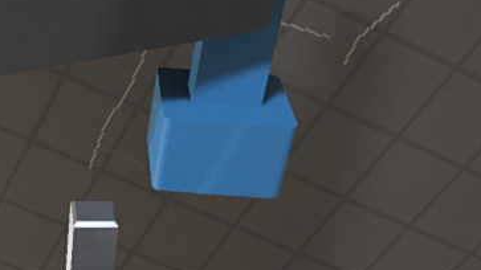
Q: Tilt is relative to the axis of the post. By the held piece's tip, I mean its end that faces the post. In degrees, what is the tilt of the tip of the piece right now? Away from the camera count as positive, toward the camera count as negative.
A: -3°

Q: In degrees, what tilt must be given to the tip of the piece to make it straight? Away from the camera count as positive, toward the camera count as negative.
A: +3°

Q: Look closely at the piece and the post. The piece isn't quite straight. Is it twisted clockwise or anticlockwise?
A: clockwise

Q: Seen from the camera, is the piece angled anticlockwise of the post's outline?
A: No

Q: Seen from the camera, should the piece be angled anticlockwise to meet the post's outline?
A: Yes

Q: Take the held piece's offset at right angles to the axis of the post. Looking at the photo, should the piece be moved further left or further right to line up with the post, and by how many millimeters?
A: Further left, 16.7 mm

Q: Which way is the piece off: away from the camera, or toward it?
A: away

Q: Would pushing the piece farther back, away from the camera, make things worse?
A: Yes
